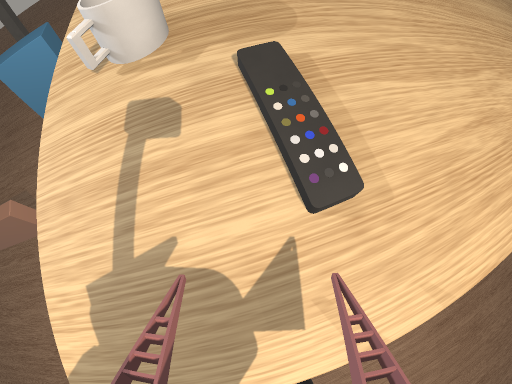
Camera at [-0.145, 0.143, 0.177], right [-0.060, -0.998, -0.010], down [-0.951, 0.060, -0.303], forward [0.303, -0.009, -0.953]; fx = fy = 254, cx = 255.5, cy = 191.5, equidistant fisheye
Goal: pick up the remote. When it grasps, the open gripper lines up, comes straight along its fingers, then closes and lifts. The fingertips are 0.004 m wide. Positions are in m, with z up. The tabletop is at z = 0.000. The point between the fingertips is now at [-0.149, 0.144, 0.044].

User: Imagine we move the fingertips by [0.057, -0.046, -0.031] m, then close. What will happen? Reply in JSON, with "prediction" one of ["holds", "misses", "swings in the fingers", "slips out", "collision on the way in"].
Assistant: {"prediction": "holds"}

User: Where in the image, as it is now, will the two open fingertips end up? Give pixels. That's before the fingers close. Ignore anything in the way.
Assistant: [263, 188] and [369, 187]
